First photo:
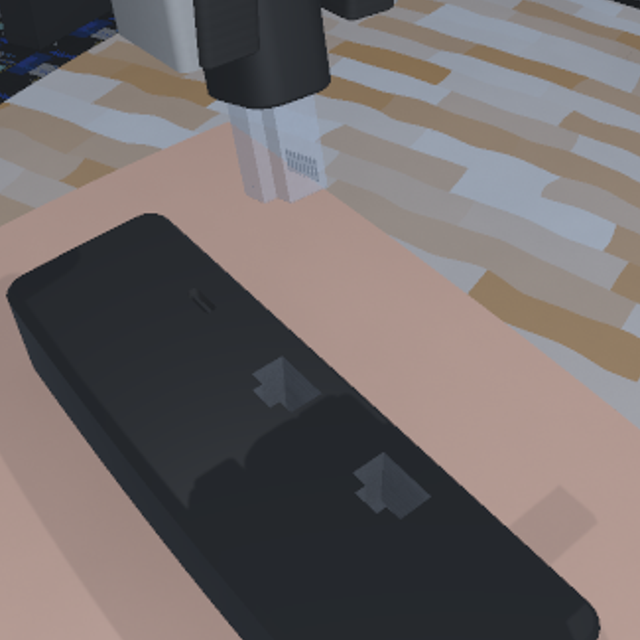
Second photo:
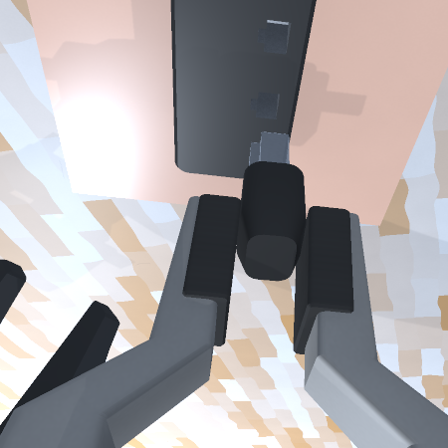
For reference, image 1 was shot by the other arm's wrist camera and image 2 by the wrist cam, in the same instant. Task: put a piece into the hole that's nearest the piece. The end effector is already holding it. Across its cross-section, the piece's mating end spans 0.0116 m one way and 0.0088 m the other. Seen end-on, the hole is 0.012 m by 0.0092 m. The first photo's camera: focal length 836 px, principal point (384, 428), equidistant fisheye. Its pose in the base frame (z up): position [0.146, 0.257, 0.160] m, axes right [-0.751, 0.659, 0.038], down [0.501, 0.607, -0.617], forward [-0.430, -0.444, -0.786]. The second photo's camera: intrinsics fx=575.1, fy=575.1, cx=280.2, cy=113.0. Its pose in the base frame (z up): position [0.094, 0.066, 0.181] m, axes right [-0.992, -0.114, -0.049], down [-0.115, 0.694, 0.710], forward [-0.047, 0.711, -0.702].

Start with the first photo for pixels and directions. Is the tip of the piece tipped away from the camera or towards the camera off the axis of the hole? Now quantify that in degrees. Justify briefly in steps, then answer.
If it were straight, the piece would be seen about 55° from end-on
It's seen about 67° from end-on
Its back end leans 67 - 55 = 12° away from the camera, so its tip points towards the camera
=> 12° towards

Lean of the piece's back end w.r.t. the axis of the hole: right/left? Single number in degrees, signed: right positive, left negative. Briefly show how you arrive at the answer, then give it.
Tip at (285, 186)
20 mm back along its center line: (262, 56)
If it were straight, that would be at (280, 65)
The difference has a component of 17.6 px left
At about 7.5 px/mm, that's 17.6 / 7.5 = 2.3 mm
Its back end leans asin(2.3 / 20) = 7° that way, so its tip points right
=> -7
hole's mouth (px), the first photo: (286, 383)
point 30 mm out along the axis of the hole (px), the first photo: (277, 257)
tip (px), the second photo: (272, 151)
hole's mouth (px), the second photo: (277, 37)
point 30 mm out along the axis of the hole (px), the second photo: (270, 108)
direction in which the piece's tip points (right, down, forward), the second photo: [0.00, -0.53, 0.85]
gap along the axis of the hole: 43.7 mm
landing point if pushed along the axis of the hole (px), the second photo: (281, 41)
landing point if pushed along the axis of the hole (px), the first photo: (296, 383)
